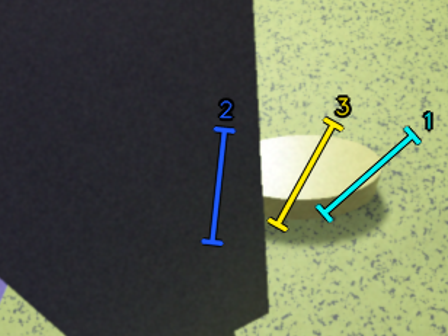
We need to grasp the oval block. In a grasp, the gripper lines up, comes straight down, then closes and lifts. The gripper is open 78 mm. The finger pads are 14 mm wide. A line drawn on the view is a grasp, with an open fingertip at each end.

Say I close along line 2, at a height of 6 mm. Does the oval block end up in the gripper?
No.
